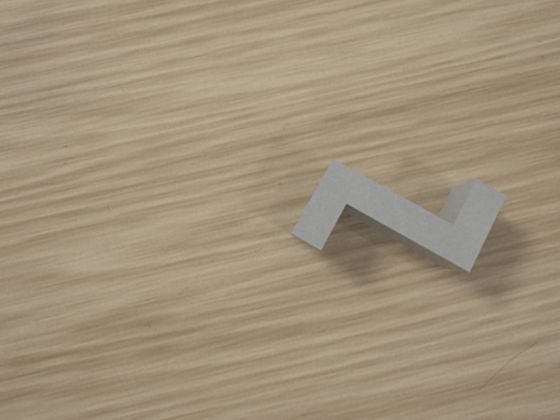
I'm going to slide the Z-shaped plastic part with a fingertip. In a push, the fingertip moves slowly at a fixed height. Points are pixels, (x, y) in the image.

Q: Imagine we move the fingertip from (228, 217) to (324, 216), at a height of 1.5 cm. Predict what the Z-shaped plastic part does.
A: It slides along with almost no turn.

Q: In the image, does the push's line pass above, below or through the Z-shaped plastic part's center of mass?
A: Through it

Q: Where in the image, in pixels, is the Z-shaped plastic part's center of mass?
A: (392, 216)

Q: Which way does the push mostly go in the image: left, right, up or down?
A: right
